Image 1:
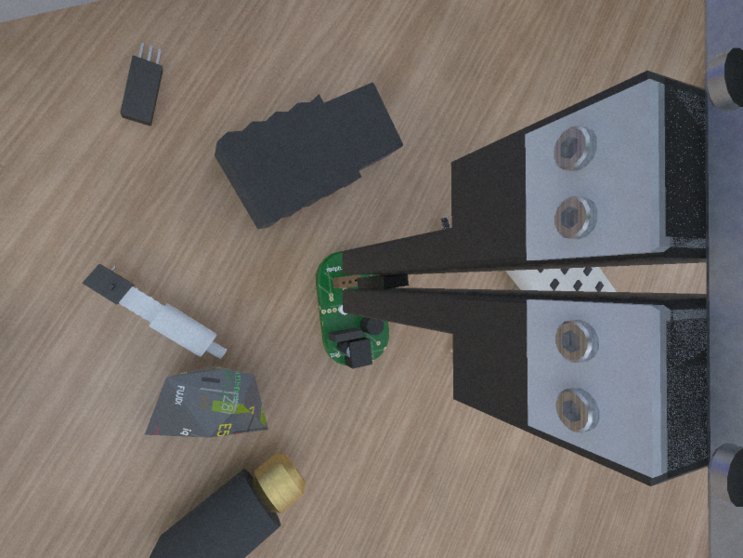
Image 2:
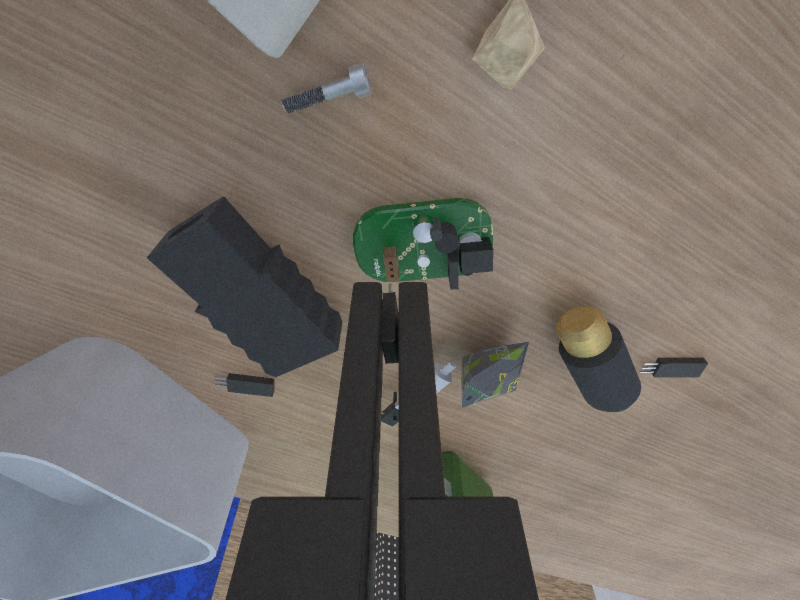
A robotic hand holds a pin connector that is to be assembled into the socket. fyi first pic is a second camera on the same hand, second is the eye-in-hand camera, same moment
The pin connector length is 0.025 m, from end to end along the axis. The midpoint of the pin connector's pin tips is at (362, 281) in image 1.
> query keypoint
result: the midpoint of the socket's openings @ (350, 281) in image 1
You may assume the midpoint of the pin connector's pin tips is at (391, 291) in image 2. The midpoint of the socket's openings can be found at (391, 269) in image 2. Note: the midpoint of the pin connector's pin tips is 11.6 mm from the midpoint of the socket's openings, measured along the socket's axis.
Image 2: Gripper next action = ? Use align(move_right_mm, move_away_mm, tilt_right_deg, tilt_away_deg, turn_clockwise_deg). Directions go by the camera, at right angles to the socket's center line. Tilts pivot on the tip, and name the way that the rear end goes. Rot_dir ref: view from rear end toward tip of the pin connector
align(0.0, 0.1, 0, -1, 0)
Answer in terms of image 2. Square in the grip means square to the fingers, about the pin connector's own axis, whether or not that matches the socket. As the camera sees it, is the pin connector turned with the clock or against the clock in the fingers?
against
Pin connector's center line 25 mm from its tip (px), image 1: (395, 281)
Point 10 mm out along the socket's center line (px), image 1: (360, 281)
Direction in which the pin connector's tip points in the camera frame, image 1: [-0.40, 0.00, 0.92]
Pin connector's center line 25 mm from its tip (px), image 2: (390, 351)
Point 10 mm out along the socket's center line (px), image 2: (391, 288)
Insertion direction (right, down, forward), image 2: [0.00, -0.63, 0.77]
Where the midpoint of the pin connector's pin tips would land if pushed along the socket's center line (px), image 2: (391, 269)
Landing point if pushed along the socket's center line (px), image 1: (350, 281)
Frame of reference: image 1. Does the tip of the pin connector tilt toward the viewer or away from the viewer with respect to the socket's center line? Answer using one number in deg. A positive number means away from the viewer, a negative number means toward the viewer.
1
